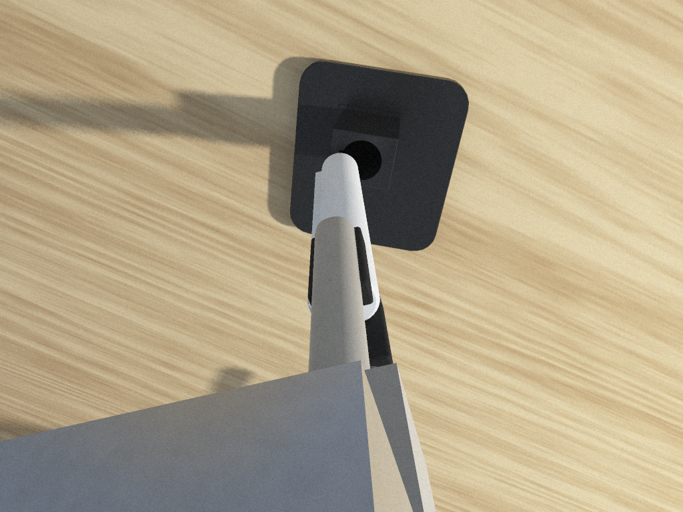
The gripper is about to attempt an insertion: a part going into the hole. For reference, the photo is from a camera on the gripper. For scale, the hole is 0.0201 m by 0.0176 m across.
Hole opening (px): (361, 160)
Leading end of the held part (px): (339, 169)
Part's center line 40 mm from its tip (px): (342, 209)
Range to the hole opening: 20.2 cm
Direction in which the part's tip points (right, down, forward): [-0.03, -0.51, 0.86]
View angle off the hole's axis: 18°
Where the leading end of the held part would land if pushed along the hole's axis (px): (341, 165)
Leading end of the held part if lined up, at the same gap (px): (360, 164)
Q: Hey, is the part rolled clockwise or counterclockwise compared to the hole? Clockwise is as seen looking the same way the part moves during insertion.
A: Counterclockwise
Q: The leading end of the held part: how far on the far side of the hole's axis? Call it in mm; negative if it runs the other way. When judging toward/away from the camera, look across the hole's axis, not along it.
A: 5.2
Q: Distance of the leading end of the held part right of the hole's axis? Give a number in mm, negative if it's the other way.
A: -7.4
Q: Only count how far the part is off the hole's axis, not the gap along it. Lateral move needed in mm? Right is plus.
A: 7.4 mm
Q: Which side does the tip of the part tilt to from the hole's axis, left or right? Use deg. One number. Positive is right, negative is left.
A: -9
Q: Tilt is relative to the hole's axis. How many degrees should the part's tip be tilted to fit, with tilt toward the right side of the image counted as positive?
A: 9°
